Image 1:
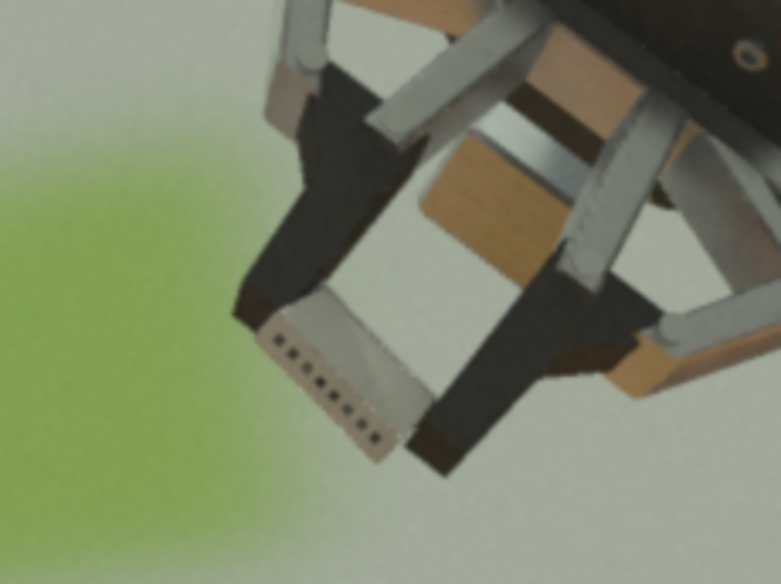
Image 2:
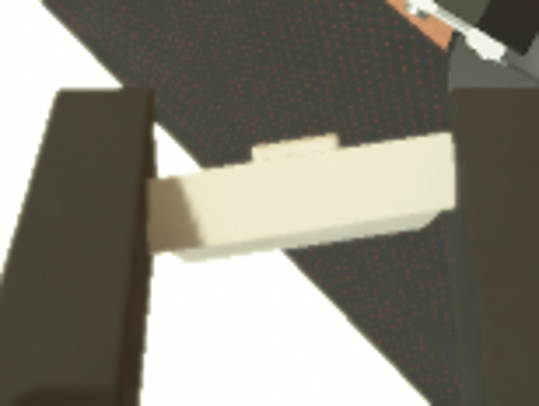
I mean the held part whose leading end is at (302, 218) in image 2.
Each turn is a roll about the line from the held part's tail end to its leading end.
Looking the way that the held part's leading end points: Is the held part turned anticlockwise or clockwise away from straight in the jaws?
Anticlockwise

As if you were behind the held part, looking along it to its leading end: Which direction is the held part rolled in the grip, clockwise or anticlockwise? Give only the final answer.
Anticlockwise

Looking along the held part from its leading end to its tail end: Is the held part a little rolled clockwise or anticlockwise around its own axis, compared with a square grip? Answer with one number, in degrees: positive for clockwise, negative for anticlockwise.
+8
